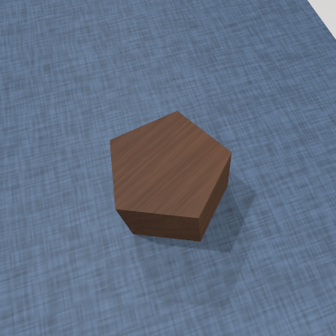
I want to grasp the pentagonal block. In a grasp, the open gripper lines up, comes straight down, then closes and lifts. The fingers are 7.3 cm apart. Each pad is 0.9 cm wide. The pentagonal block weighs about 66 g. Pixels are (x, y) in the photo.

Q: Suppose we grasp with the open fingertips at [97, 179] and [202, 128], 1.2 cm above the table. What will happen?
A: It's held firmly, and lifts cleanly.
